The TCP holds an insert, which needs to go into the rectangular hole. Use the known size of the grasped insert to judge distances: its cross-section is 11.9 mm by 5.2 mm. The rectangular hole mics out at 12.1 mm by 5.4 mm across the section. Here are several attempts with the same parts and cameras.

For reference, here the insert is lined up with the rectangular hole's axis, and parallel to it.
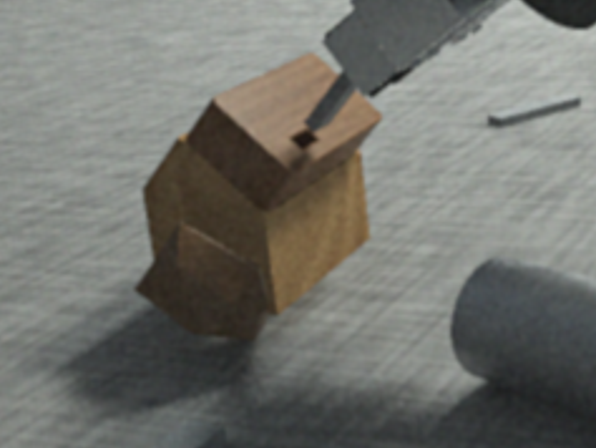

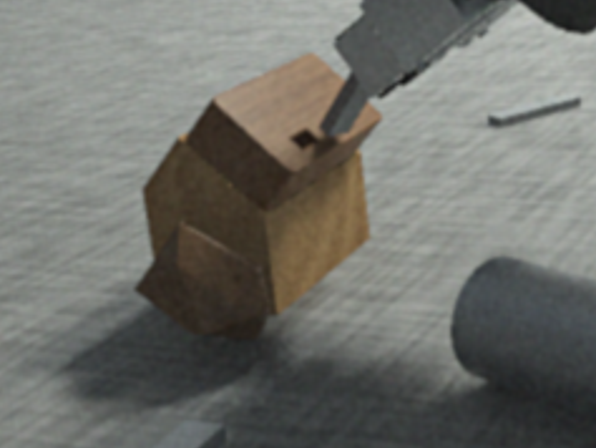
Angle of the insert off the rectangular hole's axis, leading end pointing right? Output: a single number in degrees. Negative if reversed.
6

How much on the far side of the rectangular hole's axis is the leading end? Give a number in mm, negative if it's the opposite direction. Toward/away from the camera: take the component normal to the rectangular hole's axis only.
11.8

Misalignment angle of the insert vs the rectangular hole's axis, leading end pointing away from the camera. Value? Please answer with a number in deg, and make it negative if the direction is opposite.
-3

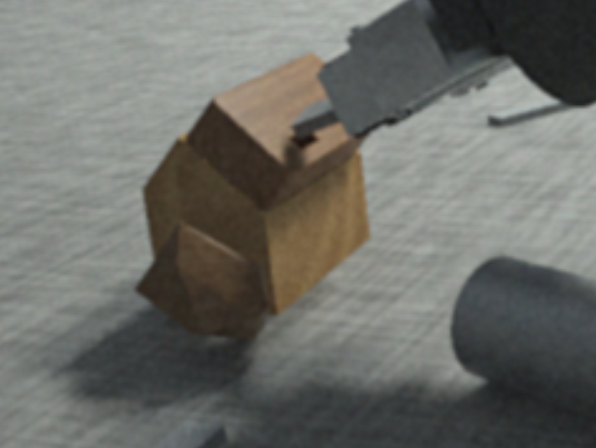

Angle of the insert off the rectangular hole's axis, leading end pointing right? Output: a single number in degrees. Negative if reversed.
-22

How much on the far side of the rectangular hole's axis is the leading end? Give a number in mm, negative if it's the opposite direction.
-0.9

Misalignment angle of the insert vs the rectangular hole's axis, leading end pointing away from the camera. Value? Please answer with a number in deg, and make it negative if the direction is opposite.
20

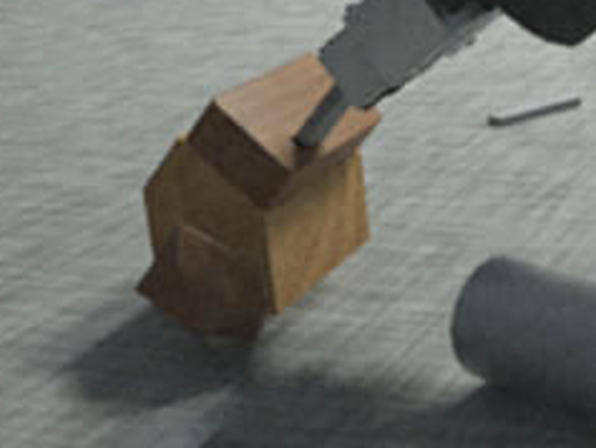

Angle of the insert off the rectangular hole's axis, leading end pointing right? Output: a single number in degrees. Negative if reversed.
0

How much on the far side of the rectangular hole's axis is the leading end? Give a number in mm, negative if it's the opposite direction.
1.8

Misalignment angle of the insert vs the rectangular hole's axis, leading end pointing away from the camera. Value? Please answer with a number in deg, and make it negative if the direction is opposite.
-3

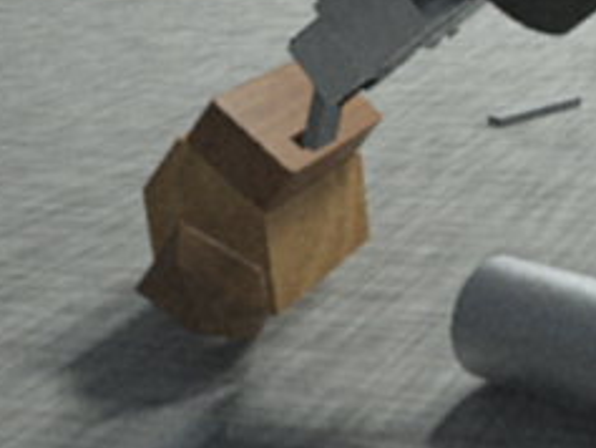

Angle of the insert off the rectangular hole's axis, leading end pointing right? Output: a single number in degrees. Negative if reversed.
21

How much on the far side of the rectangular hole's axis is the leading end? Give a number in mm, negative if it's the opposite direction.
-14.1
